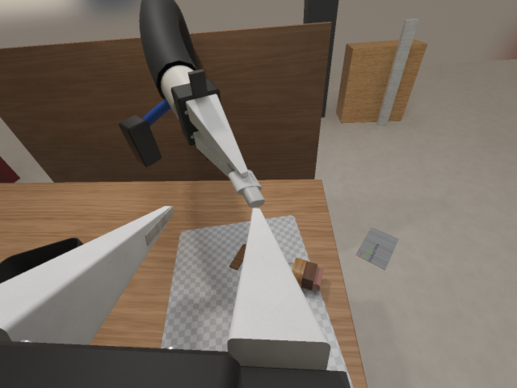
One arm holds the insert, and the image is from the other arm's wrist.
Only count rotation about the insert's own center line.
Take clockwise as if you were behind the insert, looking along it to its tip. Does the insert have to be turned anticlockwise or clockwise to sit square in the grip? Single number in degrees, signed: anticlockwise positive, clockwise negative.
-18
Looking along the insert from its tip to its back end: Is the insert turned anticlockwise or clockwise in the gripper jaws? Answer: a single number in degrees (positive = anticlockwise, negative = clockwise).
-18
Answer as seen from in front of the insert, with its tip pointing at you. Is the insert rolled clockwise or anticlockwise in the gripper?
clockwise
